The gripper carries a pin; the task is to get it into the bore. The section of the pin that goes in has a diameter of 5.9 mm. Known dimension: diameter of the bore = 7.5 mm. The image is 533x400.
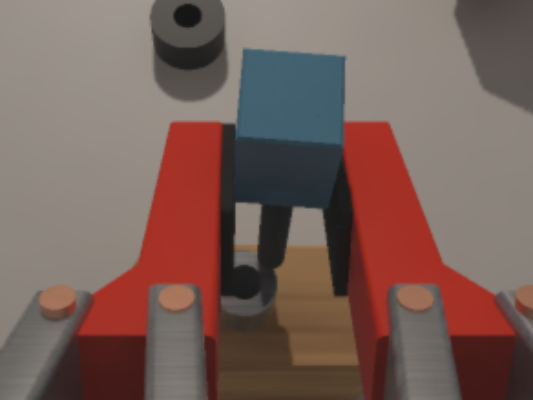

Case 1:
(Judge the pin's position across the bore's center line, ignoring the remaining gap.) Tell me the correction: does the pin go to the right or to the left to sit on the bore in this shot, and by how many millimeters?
To the left, 5.0 millimeters
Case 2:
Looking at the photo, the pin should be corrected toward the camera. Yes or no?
Yes
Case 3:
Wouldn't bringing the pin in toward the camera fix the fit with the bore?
Yes
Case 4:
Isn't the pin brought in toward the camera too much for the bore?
No
